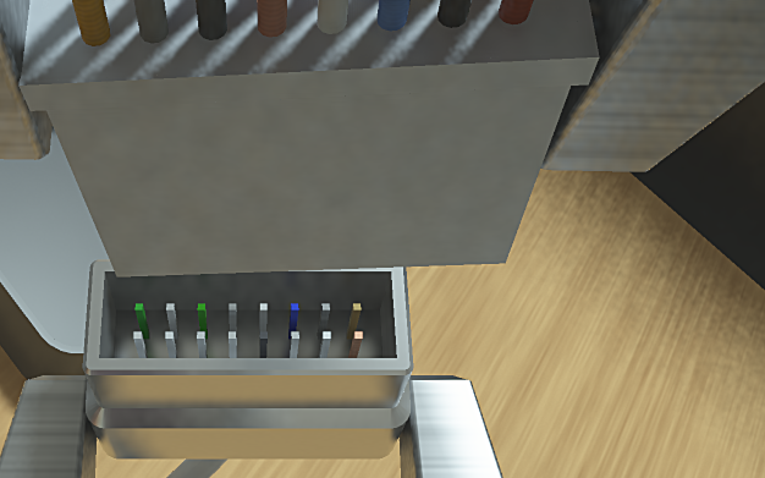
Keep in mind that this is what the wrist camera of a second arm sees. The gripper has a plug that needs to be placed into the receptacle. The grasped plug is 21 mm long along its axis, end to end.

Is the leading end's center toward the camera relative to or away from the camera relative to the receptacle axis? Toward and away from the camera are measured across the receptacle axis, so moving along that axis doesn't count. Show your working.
Leading end at [307, 220], receptacle at [248, 314]
Gap along the axis ≈ 21.6 mm
Pushed straight in, it lands at [293, 342]
Its miss has a component of 25.7 px toward the camera
Scale that way ≈ 9.71 px/mm
Offset = 25.7 / 9.71 = 2.6 mm
So: Toward

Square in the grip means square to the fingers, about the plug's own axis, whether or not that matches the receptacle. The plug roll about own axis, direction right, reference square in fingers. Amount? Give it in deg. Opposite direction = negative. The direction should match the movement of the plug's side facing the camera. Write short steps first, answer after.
Across its leading end, its midline runs from [120, 227] to [498, 212]
Square in the fingers, that would run from [120, 227] to [498, 212]
So it's rolled about 0°
So: 0

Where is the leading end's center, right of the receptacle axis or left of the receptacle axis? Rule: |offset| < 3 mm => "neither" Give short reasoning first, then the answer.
Leading end at [307, 220], receptacle at [248, 314]
Gap along the axis ≈ 21.6 mm
Pushed straight in, it lands at [293, 342]
Its miss has a component of 46.9 px right
Scale that way ≈ 10.69 px/mm
Offset = 46.9 / 10.69 = 4.4 mm
So: Right

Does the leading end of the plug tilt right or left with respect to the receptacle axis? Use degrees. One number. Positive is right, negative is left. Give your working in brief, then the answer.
Leading end at [307, 220]
20 mm back along its center line: [301, 15]
If it were straight, that would be at [329, 17]
The difference has a component of 28.1 px left
At about 19.27 px/mm, that's 28.1 / 19.27 = 1.5 mm
Its rear end leans asin(1.5 / 20) = 4° that way, so its leading end points right
So: +4

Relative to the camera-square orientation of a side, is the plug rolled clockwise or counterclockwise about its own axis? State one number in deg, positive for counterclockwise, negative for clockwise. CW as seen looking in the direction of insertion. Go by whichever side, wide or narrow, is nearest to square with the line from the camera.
0

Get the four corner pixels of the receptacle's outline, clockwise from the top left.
[104, 271], [391, 271], [397, 358], [99, 358]

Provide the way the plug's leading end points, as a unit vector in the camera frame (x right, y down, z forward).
[0.07, 0.39, 0.92]

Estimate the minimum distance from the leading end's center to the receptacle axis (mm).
5.1 mm
